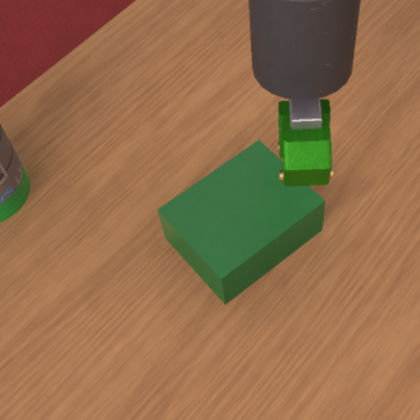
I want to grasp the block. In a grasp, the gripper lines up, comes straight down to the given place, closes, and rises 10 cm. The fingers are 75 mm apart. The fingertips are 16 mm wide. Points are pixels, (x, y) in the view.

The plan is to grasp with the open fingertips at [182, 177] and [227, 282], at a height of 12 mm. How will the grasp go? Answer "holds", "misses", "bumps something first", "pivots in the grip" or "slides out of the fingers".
bumps something first
